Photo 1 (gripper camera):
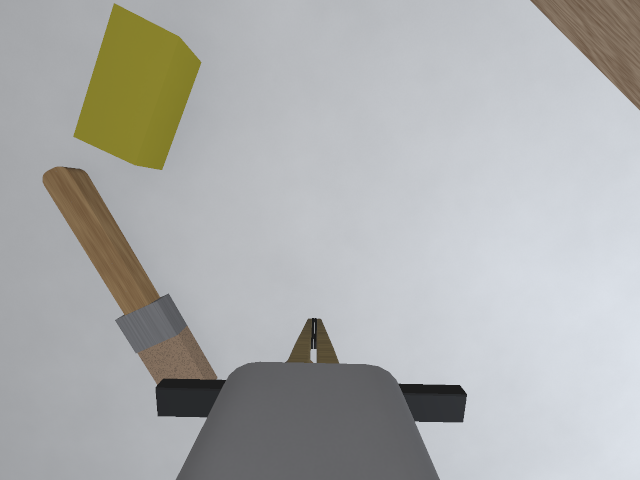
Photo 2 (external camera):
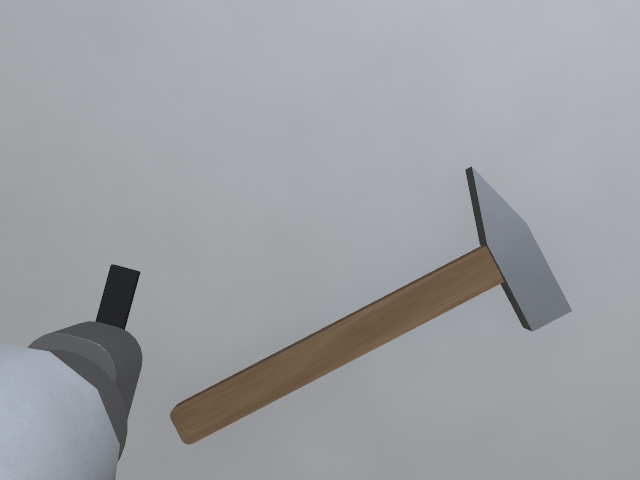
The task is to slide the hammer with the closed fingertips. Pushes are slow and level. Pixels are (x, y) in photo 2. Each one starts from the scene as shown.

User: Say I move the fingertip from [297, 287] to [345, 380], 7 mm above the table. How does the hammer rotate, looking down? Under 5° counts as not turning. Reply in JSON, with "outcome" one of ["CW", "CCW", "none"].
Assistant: {"outcome": "CCW"}

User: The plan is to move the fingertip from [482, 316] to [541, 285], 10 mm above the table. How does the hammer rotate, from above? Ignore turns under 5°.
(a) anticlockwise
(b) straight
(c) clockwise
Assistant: a

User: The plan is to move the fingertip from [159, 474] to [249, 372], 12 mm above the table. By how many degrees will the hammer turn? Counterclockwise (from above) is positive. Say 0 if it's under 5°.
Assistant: -6

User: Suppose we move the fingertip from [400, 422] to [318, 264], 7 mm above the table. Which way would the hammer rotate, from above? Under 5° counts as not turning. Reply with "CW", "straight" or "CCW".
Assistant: CW

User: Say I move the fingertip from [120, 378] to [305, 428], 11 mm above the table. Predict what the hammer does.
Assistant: It slides, and turns counterclockwise by about 20° (seen from above).

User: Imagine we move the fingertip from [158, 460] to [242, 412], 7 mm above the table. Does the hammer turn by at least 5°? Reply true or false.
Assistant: false

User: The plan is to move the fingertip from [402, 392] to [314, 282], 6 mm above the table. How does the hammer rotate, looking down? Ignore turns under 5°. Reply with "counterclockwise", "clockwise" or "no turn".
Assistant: clockwise

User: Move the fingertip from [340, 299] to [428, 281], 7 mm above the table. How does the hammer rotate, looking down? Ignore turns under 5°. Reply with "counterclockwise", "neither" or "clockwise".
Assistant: counterclockwise
